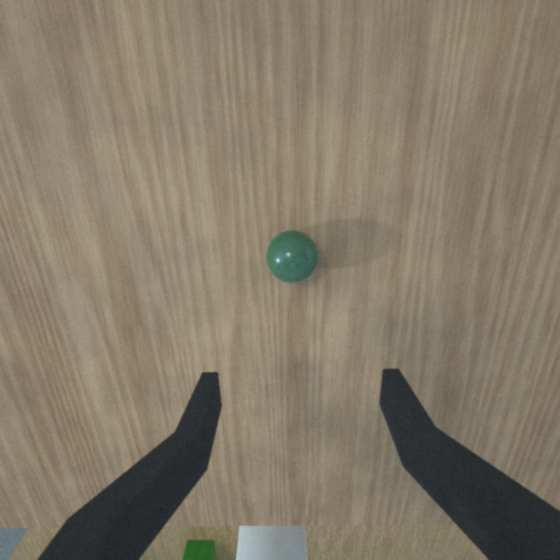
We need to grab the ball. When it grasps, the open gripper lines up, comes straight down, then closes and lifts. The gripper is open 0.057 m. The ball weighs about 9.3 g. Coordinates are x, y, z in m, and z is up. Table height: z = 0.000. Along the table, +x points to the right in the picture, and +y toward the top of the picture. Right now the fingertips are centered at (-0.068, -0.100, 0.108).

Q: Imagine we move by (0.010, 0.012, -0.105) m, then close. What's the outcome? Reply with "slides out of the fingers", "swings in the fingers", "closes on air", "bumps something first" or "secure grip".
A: secure grip

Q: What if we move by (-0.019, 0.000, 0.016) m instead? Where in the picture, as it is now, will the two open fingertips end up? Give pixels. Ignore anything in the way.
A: (150, 424) and (332, 421)
